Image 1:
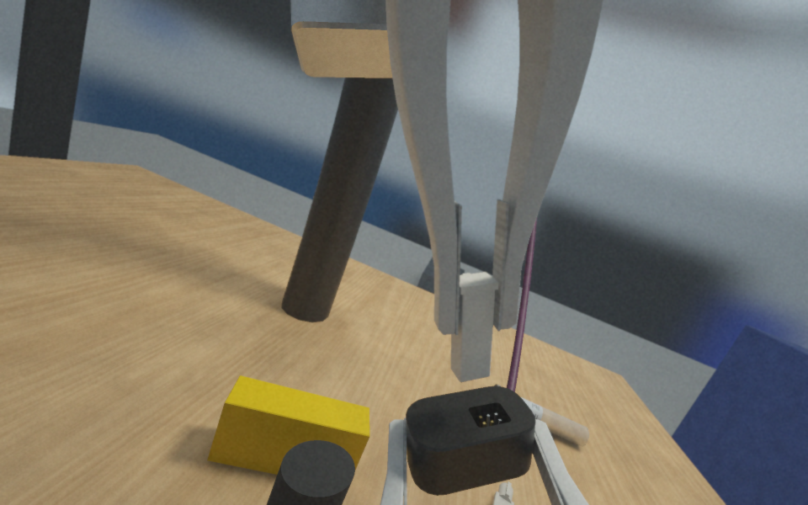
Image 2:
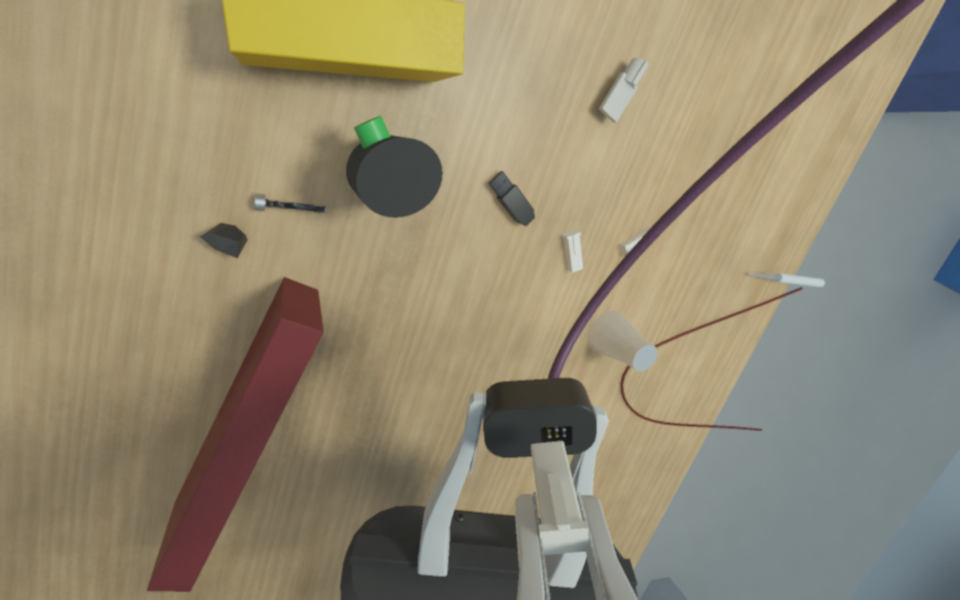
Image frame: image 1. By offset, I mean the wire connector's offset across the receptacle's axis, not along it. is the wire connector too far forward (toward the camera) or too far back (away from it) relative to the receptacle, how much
too far back, 2.4 mm
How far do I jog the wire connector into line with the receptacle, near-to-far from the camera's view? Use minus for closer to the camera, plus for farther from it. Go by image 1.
-2.4 mm
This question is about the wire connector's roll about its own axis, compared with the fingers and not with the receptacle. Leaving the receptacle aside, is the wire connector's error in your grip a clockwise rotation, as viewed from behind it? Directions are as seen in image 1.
No
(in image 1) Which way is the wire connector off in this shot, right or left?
It's off to the left.
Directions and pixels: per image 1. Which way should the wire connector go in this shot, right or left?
It should go right.
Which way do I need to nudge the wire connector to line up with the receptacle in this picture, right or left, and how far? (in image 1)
Right, 6.3 mm
